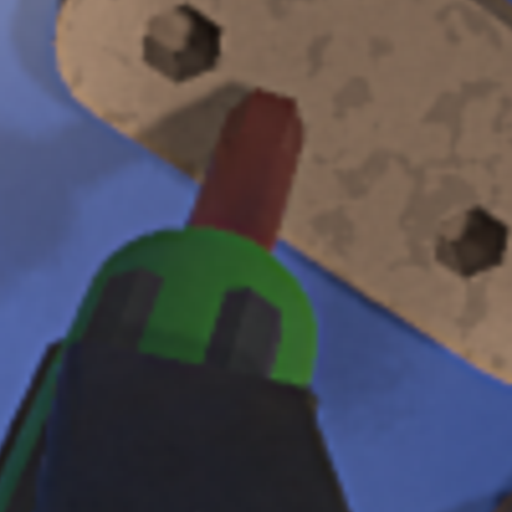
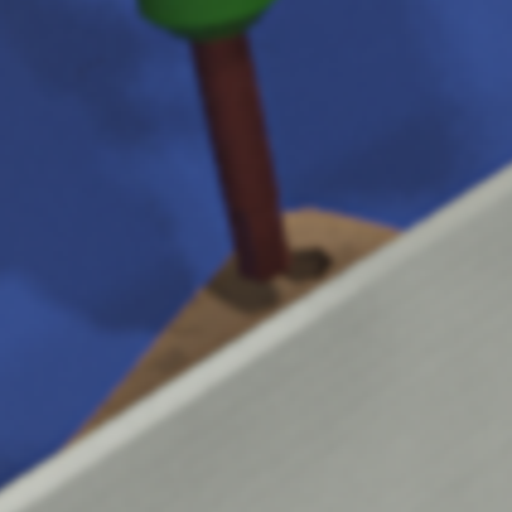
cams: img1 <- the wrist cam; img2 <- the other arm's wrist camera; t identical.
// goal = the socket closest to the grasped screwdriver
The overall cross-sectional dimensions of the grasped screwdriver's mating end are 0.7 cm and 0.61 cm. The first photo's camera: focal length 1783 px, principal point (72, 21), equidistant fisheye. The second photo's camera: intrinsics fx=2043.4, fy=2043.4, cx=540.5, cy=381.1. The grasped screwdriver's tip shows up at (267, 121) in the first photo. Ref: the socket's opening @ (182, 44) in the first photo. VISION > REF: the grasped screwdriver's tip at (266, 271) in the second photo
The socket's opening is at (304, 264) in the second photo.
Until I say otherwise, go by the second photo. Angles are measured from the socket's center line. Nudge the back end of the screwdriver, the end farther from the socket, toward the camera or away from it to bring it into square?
Toward the camera

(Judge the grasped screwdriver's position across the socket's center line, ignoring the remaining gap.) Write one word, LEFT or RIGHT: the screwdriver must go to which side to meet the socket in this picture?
RIGHT

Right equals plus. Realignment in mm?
4.8 mm

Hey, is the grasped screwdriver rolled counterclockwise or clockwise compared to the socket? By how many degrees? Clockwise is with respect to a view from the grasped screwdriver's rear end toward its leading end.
22° counterclockwise

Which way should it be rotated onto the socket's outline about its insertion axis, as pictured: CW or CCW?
CW

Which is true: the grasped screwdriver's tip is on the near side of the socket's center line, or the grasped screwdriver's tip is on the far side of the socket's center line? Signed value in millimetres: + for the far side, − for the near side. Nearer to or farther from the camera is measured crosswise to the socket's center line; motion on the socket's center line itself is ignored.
-7.4

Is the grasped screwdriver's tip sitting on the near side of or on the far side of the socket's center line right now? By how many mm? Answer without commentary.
7.4 mm to the near side

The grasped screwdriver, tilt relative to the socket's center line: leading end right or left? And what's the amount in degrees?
3° right

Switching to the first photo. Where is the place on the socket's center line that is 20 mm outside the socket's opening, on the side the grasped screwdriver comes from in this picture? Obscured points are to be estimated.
(189, 131)

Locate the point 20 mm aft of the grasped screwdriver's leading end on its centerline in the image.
(232, 230)

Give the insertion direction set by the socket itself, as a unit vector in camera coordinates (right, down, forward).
[0.03, -0.33, 0.95]

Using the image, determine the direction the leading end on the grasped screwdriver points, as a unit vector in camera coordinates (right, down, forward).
[0.23, -0.36, 0.90]

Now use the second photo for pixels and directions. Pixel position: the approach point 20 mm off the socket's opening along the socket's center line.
(287, 135)

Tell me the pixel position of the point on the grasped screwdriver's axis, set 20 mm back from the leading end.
(235, 120)

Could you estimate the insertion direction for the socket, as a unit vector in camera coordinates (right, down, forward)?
[0.02, 0.74, 0.68]

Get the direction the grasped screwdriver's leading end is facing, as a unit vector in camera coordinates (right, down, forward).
[0.11, 0.85, 0.52]

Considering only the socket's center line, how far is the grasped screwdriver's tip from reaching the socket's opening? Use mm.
5.7 mm

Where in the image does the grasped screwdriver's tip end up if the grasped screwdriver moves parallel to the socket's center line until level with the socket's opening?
(271, 307)

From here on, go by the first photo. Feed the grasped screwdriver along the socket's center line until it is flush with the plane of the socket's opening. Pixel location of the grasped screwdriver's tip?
(262, 97)

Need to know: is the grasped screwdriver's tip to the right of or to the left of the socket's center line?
Right
